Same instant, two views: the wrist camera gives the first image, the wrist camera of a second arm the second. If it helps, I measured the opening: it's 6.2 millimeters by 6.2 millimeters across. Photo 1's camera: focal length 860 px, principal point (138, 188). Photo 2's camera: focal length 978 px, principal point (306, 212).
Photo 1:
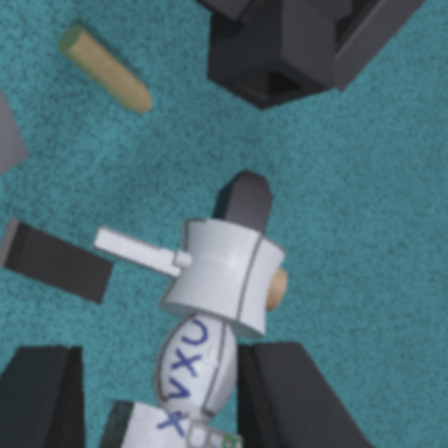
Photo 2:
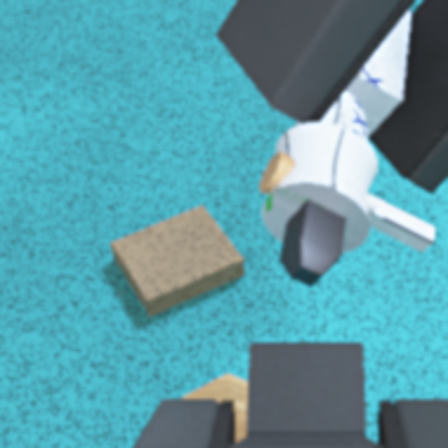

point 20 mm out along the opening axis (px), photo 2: (306, 203)
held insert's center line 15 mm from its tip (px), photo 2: (322, 183)

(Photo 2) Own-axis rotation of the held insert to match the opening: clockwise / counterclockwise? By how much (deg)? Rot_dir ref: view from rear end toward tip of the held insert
29 degrees clockwise

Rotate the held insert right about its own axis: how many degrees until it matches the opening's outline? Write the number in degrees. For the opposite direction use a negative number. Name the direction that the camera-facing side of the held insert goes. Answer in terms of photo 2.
-29
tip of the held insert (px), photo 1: (251, 175)

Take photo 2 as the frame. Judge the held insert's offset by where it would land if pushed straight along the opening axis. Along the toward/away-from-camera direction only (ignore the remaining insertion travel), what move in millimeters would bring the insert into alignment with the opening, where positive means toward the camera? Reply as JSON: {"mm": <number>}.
{"mm": 2.5}

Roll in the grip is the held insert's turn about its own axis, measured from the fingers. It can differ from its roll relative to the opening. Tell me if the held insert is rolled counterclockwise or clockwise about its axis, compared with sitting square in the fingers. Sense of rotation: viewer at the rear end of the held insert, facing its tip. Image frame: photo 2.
clockwise
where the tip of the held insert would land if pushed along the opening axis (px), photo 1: (254, 90)
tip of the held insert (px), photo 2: (306, 276)

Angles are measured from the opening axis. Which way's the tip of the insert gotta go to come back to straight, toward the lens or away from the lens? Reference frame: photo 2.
Away

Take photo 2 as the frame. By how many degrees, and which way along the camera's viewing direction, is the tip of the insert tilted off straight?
10° toward the camera

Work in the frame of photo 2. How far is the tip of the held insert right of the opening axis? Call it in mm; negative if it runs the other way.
0.0
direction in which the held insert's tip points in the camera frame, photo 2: [-0.13, 0.74, -0.67]

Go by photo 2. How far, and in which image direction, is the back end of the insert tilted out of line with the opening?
8° to the right

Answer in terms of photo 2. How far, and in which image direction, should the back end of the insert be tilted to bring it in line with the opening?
8° to the left
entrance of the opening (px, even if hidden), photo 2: (306, 363)
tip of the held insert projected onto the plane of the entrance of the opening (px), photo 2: (306, 372)
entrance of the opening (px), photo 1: (270, 86)
